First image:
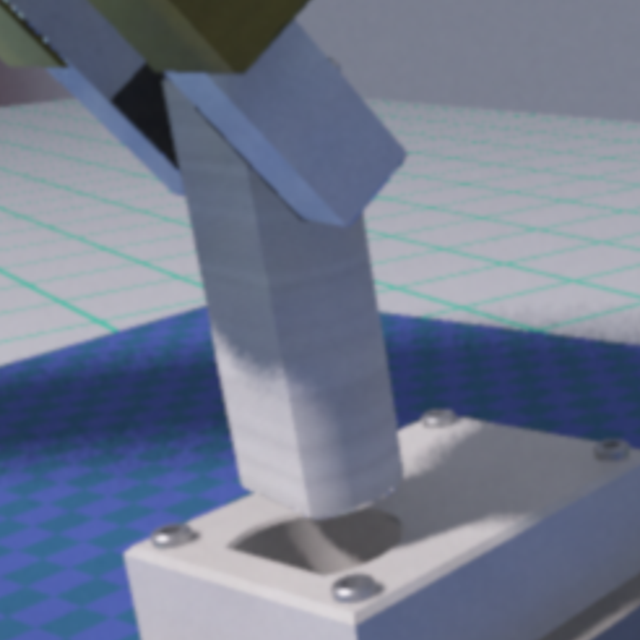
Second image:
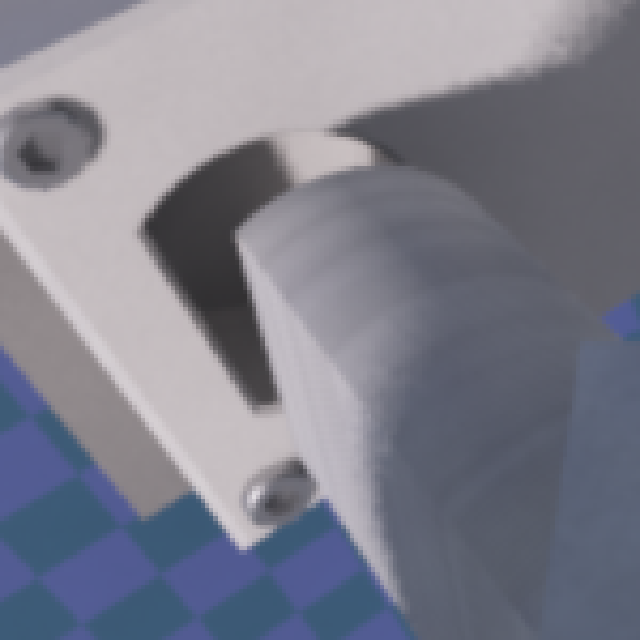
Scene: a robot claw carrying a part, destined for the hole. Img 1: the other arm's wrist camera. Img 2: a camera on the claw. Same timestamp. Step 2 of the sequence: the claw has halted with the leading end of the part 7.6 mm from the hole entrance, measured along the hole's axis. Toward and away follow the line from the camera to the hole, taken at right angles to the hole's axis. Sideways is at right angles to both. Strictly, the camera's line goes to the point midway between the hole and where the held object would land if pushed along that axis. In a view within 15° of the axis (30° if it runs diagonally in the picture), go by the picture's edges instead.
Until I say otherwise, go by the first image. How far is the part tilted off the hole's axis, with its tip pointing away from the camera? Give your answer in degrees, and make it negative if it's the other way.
0

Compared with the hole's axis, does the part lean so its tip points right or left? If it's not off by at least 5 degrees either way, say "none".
none

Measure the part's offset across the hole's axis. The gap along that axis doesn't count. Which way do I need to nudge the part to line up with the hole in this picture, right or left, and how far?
Left, 2.0 mm

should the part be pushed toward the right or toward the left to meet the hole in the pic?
toward the left

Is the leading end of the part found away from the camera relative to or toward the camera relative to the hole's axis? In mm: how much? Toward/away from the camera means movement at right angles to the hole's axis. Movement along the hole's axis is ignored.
Away, 1.6 mm

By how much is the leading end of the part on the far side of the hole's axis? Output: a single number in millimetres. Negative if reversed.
+1.6

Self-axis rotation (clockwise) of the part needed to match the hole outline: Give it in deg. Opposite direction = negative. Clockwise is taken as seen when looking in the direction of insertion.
-12

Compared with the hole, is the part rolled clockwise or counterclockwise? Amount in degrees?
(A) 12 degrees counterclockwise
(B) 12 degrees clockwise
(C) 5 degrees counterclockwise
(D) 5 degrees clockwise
B

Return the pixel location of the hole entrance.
(314, 541)

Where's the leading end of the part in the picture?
(319, 490)

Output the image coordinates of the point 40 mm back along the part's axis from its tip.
(274, 238)

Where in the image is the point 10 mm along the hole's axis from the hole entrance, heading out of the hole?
(305, 481)

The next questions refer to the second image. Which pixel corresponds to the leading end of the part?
(352, 307)

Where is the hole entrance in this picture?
(290, 279)

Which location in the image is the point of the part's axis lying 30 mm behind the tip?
(527, 522)

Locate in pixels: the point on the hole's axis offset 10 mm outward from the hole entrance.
(336, 337)

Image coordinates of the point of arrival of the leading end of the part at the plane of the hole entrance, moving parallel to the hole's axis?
(316, 264)

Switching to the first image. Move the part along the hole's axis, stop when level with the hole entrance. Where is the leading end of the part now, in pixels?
(326, 535)

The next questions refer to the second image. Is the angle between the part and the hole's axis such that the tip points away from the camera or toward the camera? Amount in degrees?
Away, 1 degree
